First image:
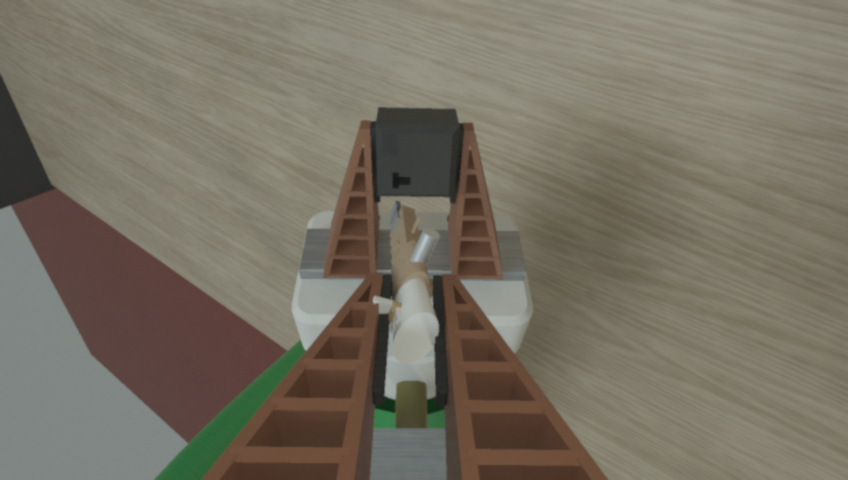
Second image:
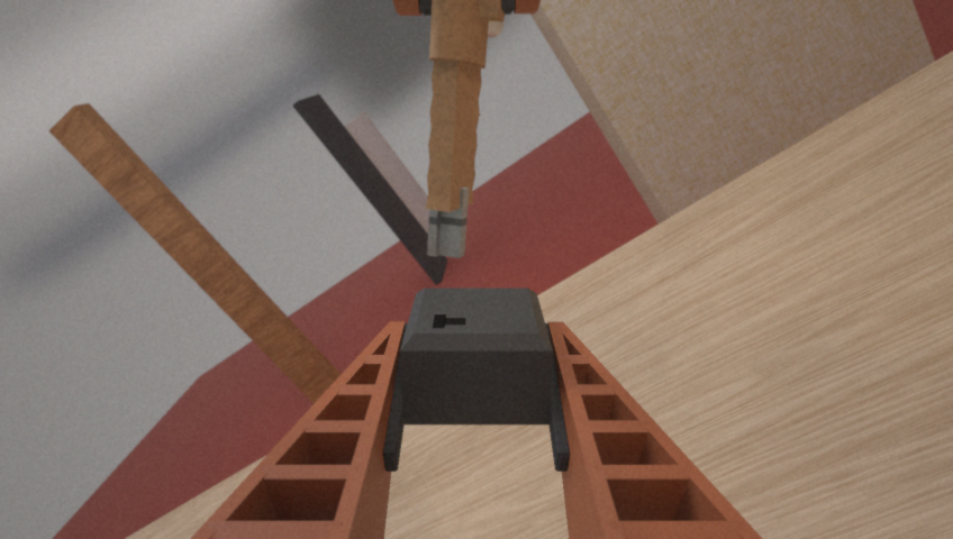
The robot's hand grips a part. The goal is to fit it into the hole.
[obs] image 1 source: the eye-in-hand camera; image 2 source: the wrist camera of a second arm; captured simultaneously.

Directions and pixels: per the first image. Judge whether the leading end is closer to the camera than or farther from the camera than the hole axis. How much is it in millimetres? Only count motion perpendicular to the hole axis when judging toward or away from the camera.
2.5 mm farther
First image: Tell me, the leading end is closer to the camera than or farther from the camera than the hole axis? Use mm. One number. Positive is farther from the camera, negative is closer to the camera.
+2.5
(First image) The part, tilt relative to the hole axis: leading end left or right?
Left
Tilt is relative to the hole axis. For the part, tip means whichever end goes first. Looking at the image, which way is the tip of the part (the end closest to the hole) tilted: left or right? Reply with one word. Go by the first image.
left
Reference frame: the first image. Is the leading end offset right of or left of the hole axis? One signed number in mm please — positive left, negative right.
-0.1
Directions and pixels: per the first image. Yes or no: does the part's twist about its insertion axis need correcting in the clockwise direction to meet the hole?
No
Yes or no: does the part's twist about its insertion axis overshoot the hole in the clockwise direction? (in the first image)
Yes
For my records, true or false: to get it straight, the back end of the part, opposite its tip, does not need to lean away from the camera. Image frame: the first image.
False
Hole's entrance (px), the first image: x=401, y=180
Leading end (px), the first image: x=400, y=209
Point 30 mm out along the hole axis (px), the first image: x=399, y=236
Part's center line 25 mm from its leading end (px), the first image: x=406, y=256
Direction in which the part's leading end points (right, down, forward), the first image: [-0.09, -0.51, 0.85]
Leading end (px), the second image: x=447, y=254
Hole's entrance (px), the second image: x=449, y=321
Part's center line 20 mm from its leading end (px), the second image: x=455, y=123
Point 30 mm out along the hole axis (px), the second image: x=446, y=140
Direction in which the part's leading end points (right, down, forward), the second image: [-0.07, 0.96, 0.27]
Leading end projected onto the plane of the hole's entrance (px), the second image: x=449, y=327
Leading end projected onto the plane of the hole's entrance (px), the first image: x=401, y=188
